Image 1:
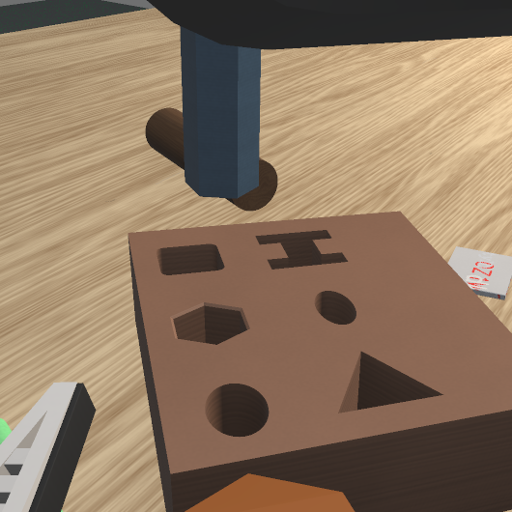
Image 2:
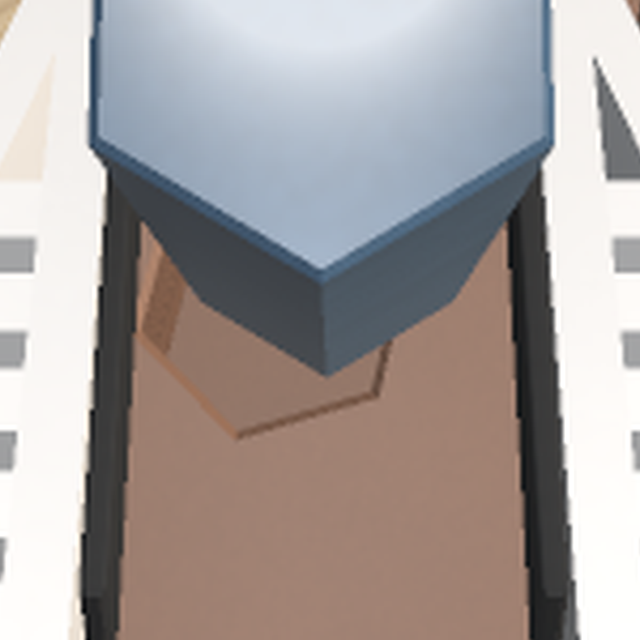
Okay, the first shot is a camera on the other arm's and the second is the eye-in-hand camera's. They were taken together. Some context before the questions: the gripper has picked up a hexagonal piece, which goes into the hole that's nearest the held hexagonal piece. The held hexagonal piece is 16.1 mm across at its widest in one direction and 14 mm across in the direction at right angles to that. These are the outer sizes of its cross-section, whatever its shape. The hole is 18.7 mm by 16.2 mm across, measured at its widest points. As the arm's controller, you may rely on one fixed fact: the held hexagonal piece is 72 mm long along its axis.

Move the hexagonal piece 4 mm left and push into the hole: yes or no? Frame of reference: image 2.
No. Tilt the hexagonal piece's tail end 2.7° toward the top of the picture, pivoting on its bottom. Turn it 14.1° clockwise, as seen from its tail end. Then make that move, and guide it straight in.
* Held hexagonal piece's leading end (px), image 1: (222,185)
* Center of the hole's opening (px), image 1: (209,322)
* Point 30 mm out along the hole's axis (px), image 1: (205,208)
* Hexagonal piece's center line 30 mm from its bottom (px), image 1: (221,51)
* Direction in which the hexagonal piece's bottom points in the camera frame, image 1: [-0.11, 0.87, 0.48]
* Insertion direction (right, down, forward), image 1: [-0.08, 0.89, 0.45]
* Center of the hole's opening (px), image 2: (272,290)
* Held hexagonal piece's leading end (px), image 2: (326,228)
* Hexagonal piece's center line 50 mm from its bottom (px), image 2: (323,107)
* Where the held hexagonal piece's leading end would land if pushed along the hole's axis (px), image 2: (327,300)
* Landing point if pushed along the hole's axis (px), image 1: (225,320)
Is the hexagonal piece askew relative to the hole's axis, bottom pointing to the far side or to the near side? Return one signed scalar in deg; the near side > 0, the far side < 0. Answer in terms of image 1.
-2.5
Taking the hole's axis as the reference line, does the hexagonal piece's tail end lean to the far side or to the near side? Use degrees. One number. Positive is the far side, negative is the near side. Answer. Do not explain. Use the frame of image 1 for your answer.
-2.5
